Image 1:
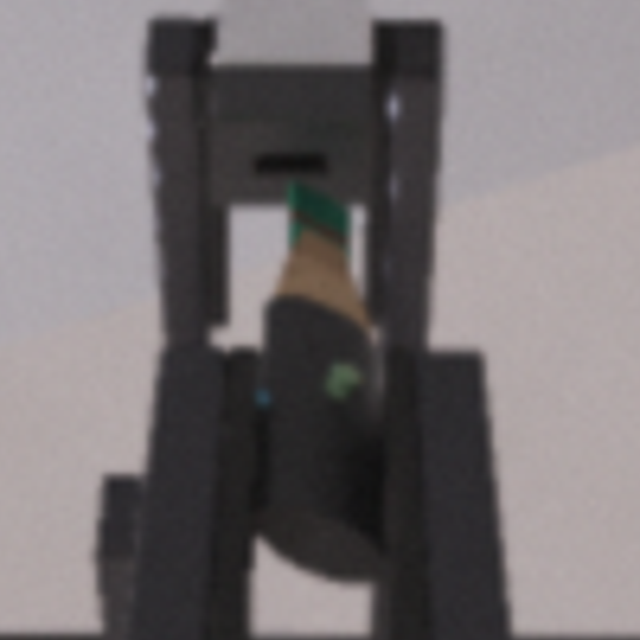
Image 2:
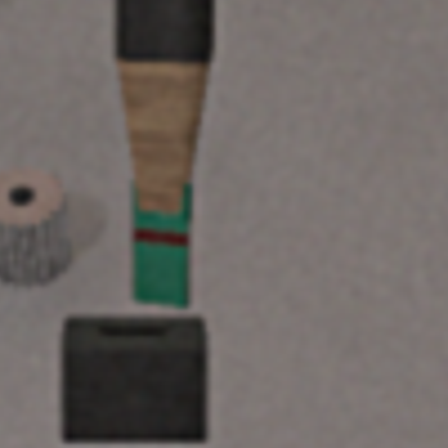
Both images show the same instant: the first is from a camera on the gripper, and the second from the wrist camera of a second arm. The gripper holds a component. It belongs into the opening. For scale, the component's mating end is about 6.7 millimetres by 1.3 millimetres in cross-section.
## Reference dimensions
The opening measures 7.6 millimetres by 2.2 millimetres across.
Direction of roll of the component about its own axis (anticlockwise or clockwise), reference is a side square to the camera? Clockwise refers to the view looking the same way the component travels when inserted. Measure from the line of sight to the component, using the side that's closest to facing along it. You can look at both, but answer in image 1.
Clockwise
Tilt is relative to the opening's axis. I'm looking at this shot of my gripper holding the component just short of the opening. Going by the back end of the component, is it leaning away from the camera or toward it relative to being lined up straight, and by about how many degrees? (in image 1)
Toward the camera, 6°
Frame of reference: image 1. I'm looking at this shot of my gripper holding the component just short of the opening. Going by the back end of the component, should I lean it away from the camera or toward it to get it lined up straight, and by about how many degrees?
Away from the camera, 6°
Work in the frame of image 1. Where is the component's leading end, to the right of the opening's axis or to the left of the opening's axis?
Right
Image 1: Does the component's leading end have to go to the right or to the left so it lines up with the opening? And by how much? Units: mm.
3 mm left
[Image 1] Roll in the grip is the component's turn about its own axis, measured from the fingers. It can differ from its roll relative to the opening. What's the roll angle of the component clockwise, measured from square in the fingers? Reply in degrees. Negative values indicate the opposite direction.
31
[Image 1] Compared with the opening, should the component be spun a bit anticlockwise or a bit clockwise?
anticlockwise
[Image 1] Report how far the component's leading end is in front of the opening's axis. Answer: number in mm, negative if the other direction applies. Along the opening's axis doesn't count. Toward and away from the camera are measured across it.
-2
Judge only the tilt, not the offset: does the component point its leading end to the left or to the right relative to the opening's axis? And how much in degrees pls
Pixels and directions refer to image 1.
0 degrees
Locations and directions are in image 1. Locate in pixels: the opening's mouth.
(291, 165)
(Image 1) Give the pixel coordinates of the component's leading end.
(320, 199)
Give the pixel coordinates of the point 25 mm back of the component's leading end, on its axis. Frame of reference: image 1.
(320, 328)
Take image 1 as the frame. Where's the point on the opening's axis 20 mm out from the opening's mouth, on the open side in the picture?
(288, 281)
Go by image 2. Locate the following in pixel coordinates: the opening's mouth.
(134, 330)
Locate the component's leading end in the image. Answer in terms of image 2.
(161, 304)
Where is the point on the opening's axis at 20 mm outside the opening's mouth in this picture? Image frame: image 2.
(134, 149)
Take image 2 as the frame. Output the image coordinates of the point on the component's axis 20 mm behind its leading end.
(163, 115)
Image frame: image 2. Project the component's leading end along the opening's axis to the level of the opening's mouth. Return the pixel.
(160, 335)
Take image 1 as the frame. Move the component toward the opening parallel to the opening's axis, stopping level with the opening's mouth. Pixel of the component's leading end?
(320, 179)
